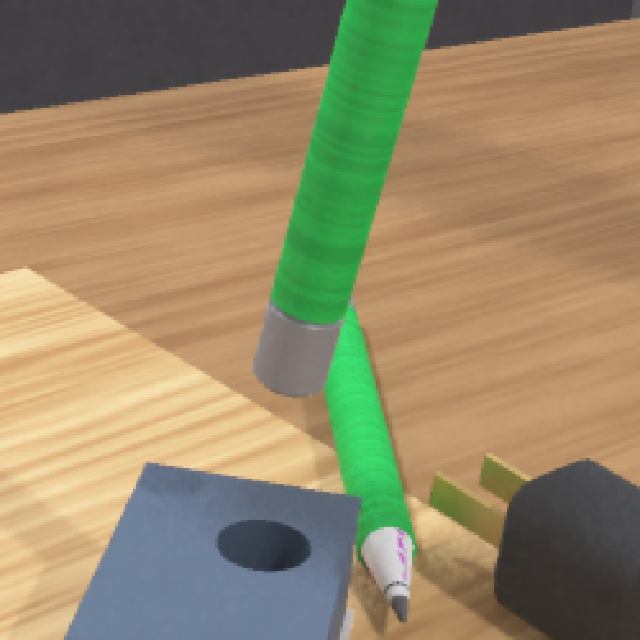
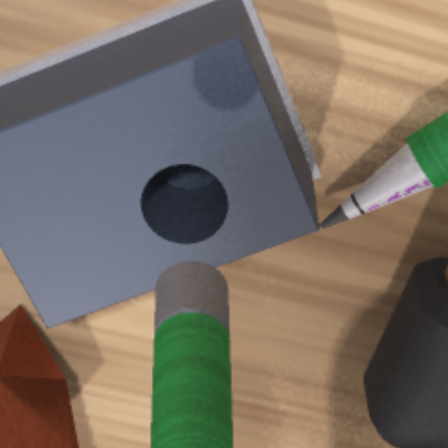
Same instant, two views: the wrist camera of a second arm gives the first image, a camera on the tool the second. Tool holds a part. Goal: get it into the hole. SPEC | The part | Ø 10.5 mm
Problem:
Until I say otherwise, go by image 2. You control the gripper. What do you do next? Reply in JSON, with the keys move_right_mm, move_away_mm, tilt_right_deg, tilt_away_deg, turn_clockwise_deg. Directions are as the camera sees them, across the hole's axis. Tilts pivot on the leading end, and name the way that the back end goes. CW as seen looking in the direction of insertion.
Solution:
{"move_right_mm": -1.7, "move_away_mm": 0.0, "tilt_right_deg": -1, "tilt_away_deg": -9, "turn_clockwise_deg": 0}
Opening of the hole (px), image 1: (263, 545)
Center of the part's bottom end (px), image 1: (287, 380)
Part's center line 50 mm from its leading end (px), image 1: (383, 30)
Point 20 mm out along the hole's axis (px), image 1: (276, 426)
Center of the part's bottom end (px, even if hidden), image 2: (192, 286)
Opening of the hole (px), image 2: (184, 204)
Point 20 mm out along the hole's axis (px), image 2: (181, 264)
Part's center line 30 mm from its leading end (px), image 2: (191, 431)
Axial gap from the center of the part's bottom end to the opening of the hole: 27 mm
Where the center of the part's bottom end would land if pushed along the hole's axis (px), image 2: (195, 205)
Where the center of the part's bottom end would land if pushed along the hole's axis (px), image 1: (269, 540)
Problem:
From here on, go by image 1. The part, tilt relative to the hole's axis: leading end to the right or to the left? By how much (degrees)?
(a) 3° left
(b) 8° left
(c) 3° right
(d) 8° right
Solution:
b
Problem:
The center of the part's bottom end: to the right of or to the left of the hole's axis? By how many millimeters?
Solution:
Right, 1 mm
